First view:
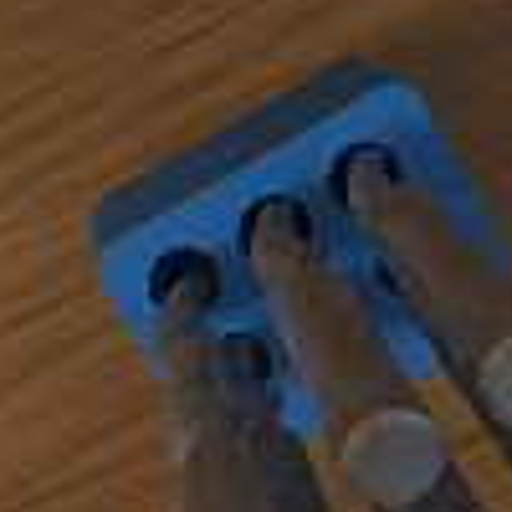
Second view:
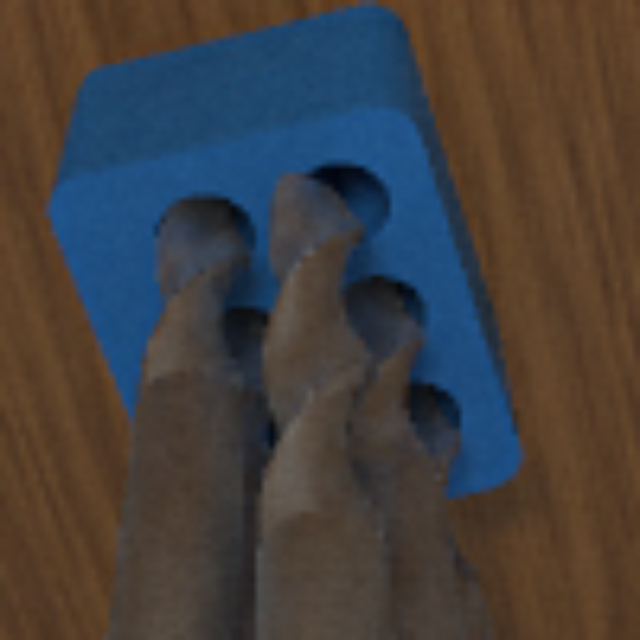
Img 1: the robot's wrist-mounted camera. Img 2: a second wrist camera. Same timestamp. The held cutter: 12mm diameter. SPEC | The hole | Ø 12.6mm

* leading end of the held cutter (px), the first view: [181, 304]
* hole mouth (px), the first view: [184, 282]
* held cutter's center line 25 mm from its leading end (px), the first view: [192, 356]
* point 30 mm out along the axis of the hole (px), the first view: [200, 341]
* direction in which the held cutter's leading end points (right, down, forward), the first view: [-0.10, -0.20, 0.98]
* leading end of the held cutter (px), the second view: [316, 203]
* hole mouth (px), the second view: [340, 205]
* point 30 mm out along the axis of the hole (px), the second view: [345, 331]
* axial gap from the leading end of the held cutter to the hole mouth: 1.9 mm
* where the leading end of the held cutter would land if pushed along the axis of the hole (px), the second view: [316, 195]
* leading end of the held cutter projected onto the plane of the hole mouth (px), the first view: [180, 301]

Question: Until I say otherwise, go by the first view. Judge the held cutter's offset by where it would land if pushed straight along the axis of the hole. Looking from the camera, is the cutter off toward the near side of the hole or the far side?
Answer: Far side

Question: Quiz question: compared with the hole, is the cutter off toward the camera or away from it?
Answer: Away from it

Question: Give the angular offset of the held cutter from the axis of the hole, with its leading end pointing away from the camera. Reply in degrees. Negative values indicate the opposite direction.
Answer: 0
